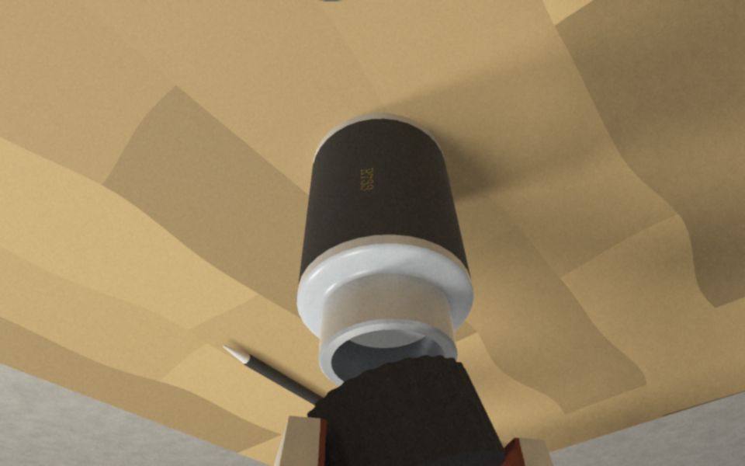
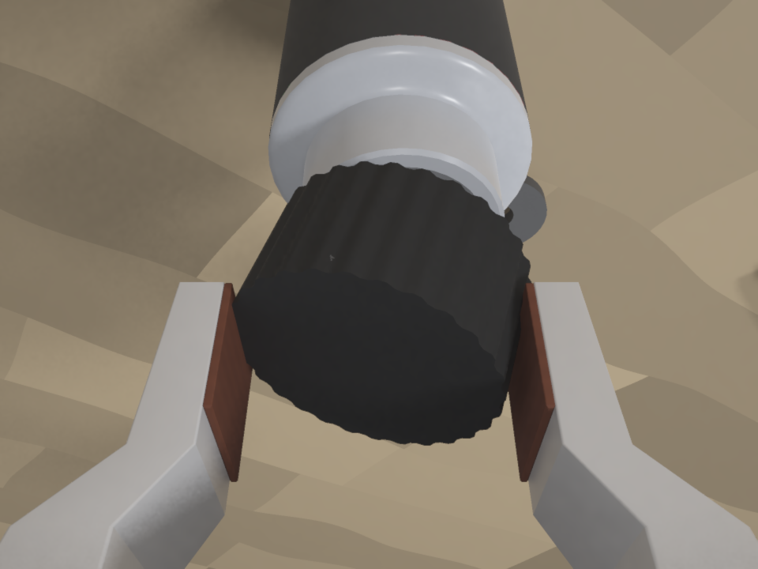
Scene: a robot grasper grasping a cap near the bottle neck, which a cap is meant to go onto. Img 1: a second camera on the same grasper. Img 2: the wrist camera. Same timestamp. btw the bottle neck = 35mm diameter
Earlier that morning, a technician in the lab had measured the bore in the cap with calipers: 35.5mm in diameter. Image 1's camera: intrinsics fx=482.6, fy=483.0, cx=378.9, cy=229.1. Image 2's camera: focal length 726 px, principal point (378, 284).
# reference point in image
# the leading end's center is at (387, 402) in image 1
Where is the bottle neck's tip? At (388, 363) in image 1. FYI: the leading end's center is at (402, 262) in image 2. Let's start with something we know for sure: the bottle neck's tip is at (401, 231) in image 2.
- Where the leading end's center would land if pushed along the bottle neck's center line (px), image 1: (386, 368)
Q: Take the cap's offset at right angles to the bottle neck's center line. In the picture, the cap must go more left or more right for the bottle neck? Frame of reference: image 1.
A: More right
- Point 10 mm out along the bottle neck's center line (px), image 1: (390, 400)
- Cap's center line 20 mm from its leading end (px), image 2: (364, 363)
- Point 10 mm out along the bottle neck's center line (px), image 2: (402, 276)
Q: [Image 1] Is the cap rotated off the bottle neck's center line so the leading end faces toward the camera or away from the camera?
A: Toward
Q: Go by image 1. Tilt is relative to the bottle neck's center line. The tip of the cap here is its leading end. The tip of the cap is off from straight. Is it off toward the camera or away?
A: toward
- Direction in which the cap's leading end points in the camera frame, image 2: [0.29, -0.74, 0.61]
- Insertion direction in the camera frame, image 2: [0.00, -0.76, 0.65]
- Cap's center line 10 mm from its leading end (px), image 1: (401, 443)
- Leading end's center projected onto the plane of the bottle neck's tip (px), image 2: (401, 221)
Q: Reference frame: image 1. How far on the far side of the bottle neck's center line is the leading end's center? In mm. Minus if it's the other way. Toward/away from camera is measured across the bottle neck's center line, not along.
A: 2.4
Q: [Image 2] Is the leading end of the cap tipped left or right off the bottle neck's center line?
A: Right
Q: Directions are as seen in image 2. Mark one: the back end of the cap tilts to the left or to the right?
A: left
